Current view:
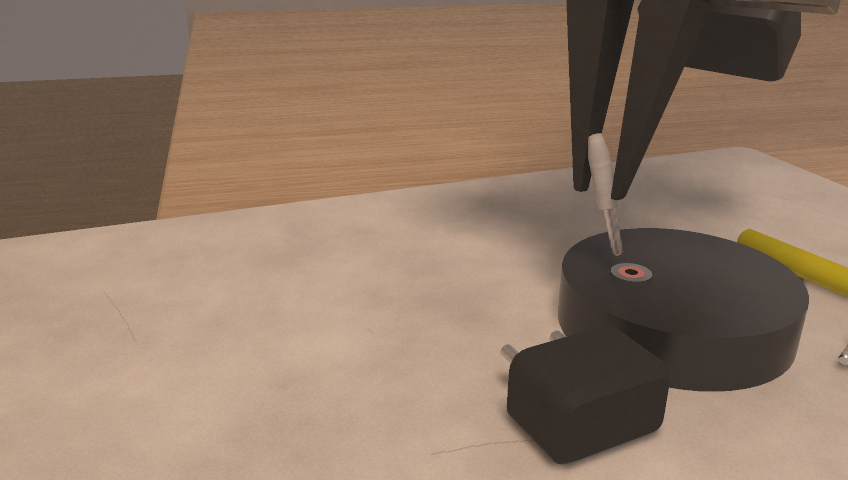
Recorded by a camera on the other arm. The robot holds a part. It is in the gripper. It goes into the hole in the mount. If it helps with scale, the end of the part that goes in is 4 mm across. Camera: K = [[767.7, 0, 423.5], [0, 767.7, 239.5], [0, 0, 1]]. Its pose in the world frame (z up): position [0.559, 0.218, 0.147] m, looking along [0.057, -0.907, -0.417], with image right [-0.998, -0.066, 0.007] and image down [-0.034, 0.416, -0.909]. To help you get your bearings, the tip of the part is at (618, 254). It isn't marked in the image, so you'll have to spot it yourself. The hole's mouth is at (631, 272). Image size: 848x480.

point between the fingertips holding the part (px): (598, 194)
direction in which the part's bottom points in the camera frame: [0.25, 0.94, 0.25]
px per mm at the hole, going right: 2.9
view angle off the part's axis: 72°
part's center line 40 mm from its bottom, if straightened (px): (631, 147)
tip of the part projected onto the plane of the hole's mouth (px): (616, 268)
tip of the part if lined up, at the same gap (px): (633, 257)
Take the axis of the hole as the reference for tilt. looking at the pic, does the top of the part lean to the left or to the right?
left
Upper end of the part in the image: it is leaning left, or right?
left
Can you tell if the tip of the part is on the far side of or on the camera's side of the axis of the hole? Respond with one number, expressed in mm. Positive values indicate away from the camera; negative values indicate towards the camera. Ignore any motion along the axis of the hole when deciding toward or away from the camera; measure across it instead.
+1.7
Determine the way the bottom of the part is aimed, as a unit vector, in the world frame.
[-0.26, 0.15, -0.95]
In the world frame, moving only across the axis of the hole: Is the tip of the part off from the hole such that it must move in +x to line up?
no
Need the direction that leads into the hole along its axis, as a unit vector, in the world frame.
[0.00, 0.00, -1.00]
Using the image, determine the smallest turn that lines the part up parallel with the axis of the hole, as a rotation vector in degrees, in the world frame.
[-9, -15, 0]
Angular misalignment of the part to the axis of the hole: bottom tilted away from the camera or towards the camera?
towards
